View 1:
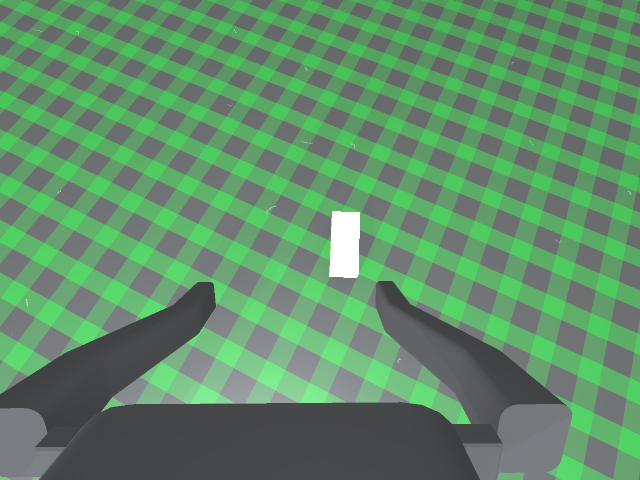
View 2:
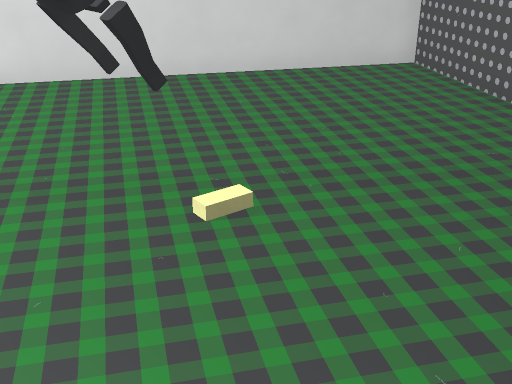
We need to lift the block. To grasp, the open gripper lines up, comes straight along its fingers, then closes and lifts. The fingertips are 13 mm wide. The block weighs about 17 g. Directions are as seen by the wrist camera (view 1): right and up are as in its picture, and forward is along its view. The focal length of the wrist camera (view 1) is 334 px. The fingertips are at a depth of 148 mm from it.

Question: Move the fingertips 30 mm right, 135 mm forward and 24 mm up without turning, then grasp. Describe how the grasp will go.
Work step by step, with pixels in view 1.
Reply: Open fingertips: (300, 240) and (384, 239)
Their height above the table: 12 mm
Way in: clear.
The fingers overlap it by 9 mm from their tips.
Width at the pads: 23 mm
Once gripped, the pads press on it head-on.
Weight: about 17 g
Center of mass: (344, 244)
The pads can hold that.
Answer: It's held firmly, and lifts cleanly.

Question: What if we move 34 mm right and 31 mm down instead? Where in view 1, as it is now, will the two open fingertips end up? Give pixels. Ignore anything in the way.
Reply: (291, 365) and (451, 364)

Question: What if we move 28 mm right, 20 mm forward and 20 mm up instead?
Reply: (283, 250) and (425, 249)

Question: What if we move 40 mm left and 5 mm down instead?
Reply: (123, 306) and (284, 305)

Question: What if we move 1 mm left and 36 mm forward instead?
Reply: (233, 284) and (363, 284)
